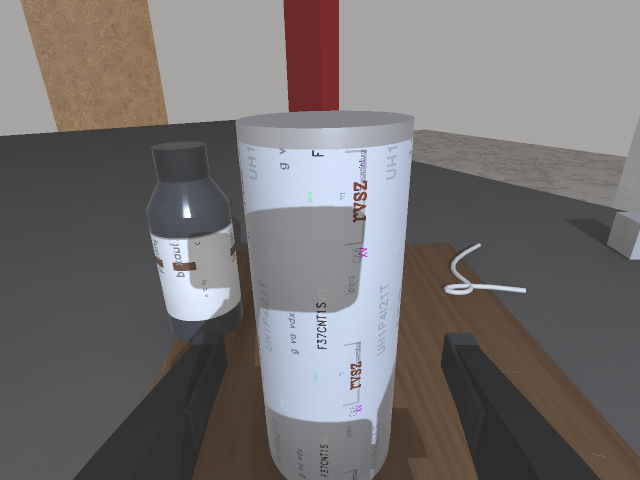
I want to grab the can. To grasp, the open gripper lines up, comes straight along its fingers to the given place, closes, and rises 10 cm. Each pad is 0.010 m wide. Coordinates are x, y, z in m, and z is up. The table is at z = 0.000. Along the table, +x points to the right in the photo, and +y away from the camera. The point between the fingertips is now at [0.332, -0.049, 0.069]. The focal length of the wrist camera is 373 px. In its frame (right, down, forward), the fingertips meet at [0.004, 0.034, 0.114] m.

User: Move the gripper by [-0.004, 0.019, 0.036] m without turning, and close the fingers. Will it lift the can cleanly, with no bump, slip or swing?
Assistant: Yes

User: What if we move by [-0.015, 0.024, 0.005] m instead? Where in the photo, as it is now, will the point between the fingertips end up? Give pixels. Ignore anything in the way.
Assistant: [288, 294]

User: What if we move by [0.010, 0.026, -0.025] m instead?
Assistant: [356, 357]

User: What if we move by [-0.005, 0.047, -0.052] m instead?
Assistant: [319, 372]

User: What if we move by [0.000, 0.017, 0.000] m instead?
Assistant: [331, 317]
